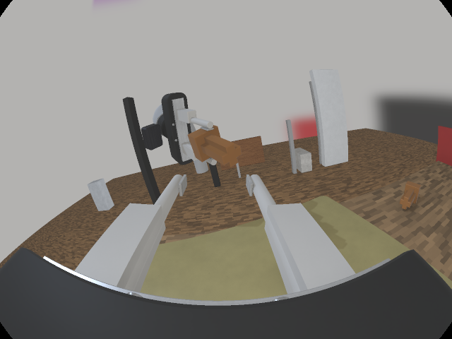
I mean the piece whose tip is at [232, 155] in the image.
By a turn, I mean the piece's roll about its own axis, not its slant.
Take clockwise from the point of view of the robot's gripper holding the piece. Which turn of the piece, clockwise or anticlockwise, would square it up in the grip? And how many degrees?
11° anticlockwise
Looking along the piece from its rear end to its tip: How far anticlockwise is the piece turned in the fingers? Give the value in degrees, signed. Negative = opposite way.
-11
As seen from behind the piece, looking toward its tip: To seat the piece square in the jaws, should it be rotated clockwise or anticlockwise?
anticlockwise
